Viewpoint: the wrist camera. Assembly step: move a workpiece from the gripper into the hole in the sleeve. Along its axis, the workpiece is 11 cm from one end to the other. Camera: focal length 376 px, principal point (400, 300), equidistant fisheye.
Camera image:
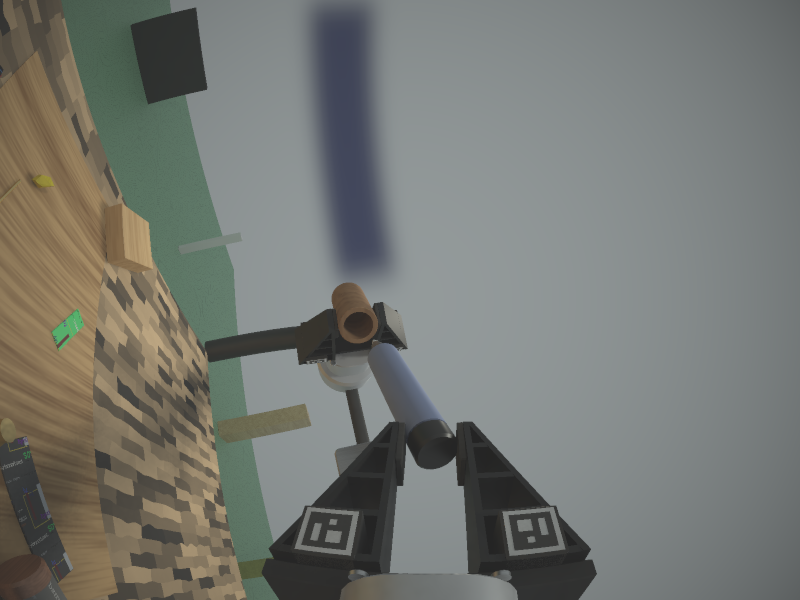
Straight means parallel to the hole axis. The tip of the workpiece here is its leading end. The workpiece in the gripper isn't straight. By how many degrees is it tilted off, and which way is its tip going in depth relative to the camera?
2°, tip away from the camera
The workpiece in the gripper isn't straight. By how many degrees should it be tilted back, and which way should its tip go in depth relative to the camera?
2°, tip toward the camera
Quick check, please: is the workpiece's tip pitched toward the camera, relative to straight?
No
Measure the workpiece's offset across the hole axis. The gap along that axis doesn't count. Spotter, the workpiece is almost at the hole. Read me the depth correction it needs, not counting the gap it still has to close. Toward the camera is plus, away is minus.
+10 mm
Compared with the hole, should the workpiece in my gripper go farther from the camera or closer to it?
It should go closer to the camera.
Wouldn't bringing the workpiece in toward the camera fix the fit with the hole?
Yes
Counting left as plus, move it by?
5 mm
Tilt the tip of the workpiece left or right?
Right
